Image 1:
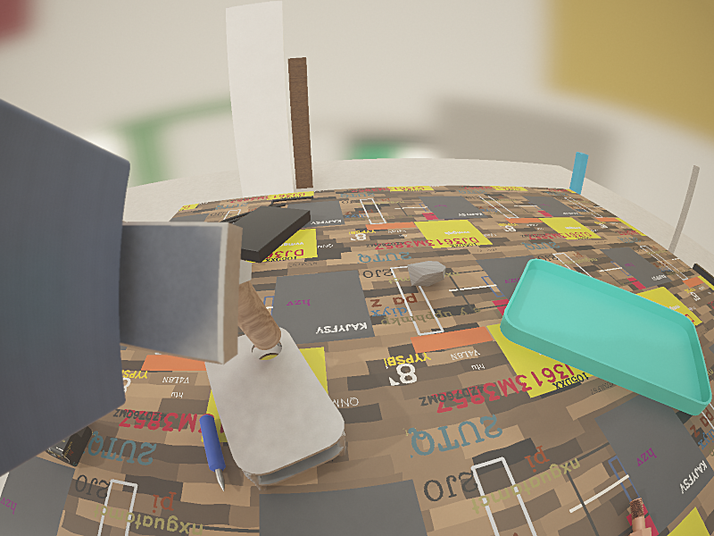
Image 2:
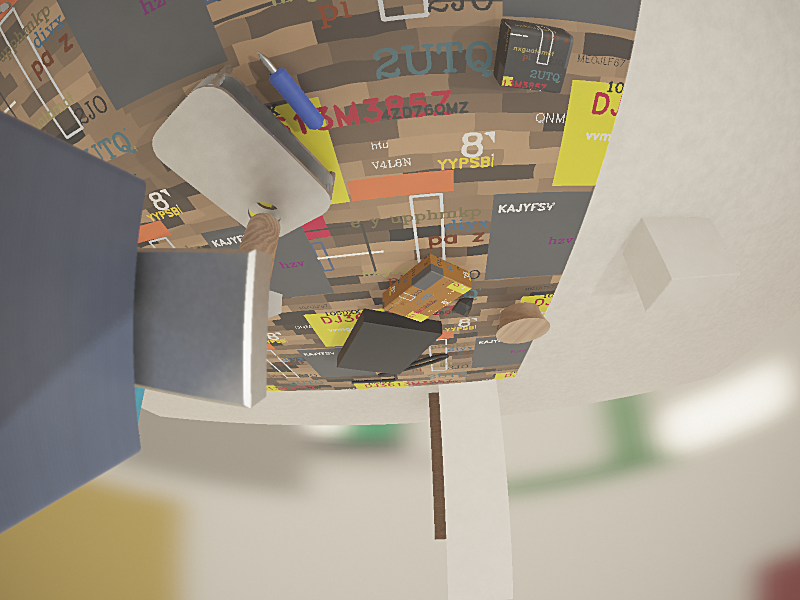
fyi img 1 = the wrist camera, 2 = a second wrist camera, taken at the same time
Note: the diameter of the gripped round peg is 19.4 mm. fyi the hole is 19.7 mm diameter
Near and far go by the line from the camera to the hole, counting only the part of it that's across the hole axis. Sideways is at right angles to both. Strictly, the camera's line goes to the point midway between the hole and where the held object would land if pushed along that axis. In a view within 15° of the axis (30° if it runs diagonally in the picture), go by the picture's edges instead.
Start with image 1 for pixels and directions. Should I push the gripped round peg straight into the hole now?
Not yet. Swing the gripped round peg's back end 14° to the right and 12° further from the camera, pivoting on its tip. Move the gripped round peg 2.1 mm to the left and 4.3 mm nearer to the camera. Then push it straight in.
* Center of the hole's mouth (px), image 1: [266, 348]
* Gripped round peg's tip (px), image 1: [266, 336]
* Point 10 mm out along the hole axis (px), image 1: [263, 337]
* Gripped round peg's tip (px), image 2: [263, 227]
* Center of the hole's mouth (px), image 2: [264, 214]
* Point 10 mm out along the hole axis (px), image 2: [260, 227]
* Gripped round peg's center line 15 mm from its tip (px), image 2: [260, 241]
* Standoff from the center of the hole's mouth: 5.9 mm
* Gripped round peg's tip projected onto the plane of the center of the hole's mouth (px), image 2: [266, 220]
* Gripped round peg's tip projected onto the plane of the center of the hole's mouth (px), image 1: [268, 343]

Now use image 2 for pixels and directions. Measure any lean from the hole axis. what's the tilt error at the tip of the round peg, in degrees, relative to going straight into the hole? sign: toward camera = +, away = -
-18°

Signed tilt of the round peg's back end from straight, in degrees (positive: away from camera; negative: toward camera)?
-18°
